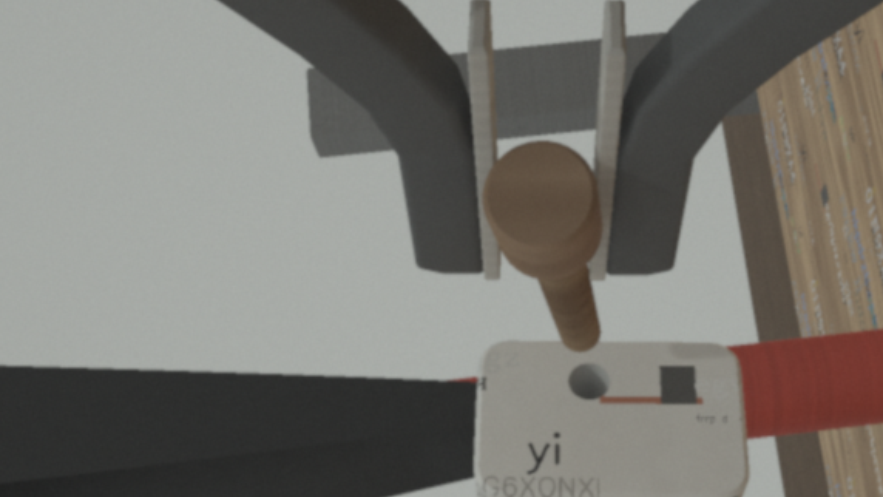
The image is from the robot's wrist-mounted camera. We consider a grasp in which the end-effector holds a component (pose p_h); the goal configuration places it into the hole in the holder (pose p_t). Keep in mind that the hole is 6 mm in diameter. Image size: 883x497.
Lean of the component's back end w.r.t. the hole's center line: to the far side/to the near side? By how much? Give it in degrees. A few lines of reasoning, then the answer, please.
If it were straight, the component would be seen about 32° from end-on
It's seen about 12° from end-on
Its back end leans 32 - 12 = 20° to the near side, so its tip points to the far side
Answer: Near side, 20 degrees

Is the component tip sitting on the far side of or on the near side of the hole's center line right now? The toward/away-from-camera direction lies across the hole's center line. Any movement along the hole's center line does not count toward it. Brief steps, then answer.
Tip at (580, 332), hole at (589, 381)
Gap along the axis ≈ 11.3 mm
Pushed straight in, it lands at (577, 373)
Its miss has a component of 7.1 px to the far side
Scale that way ≈ 6.08 px/mm
Offset = 7.1 / 6.08 = 1.2 mm
Answer: Far side

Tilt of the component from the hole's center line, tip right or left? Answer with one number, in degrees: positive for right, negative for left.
4
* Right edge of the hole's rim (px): (610, 382)
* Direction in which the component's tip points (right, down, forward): [0.10, 0.14, 0.98]
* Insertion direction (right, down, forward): [0.00, 0.47, 0.88]
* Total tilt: 21 degrees
